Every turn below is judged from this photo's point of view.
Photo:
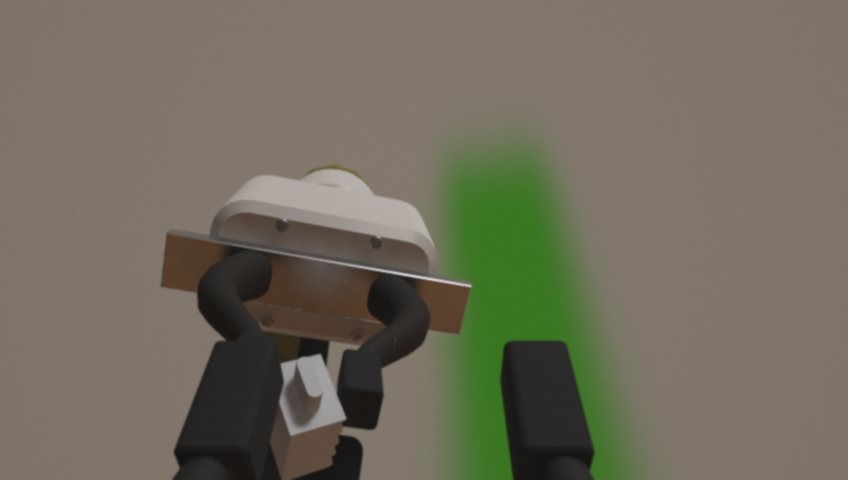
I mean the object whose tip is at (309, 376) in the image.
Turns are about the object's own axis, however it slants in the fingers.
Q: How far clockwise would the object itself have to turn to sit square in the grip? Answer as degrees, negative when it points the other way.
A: 26
